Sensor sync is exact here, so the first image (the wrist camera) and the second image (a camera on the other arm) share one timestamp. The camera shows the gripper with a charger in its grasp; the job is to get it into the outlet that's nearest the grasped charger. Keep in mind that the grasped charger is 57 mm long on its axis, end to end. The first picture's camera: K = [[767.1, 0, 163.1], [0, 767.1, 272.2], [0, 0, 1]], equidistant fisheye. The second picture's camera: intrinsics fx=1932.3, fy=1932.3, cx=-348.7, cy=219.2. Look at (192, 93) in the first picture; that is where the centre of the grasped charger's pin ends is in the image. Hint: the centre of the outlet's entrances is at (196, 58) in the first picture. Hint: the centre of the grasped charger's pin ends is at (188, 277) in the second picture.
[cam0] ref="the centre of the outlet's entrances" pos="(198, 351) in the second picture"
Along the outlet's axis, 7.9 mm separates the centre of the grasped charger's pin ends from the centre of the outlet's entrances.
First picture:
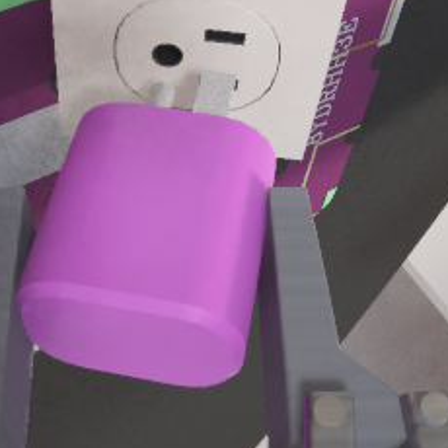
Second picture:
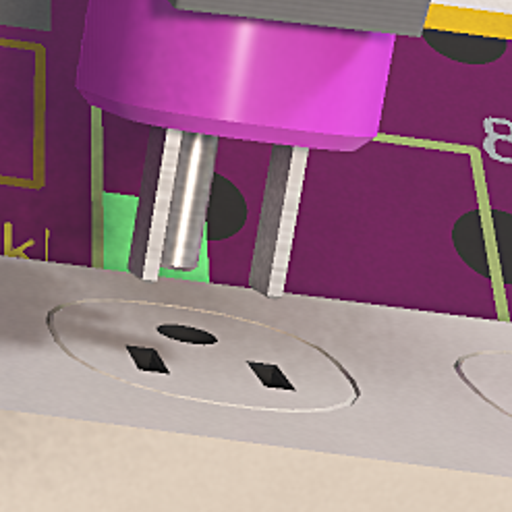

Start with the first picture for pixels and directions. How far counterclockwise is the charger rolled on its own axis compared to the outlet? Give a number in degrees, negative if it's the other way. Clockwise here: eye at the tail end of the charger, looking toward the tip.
2.7

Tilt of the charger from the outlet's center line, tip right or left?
right

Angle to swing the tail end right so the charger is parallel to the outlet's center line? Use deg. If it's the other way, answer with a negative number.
6.6

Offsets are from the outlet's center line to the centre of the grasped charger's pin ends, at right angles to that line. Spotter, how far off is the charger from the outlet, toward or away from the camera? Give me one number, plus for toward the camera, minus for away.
-2.5 mm

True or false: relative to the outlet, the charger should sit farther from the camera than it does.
False

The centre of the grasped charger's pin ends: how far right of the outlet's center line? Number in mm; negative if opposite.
-0.1

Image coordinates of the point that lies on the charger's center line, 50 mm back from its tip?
(135, 309)

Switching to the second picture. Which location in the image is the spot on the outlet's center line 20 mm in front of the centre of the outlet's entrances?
(235, 168)

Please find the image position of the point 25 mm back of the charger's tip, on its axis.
(229, 38)

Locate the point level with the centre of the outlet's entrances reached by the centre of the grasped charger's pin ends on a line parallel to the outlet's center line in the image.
(174, 348)

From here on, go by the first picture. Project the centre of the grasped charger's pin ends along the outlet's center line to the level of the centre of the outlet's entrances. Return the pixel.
(194, 67)

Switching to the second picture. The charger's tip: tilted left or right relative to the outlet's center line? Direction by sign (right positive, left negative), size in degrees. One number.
1.6
